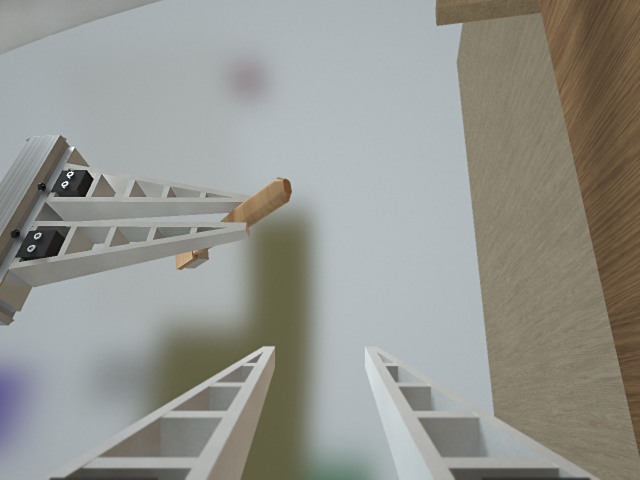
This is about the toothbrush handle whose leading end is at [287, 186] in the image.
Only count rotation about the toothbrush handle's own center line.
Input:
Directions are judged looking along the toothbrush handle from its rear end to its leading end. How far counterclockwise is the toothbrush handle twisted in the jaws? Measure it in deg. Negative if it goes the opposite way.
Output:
-20

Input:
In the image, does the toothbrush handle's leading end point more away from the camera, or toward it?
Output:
Toward

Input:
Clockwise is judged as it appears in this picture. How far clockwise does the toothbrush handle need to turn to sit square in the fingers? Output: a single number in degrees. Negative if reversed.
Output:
+20

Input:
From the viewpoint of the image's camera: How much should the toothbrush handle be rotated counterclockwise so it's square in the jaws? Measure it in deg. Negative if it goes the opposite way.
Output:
-20
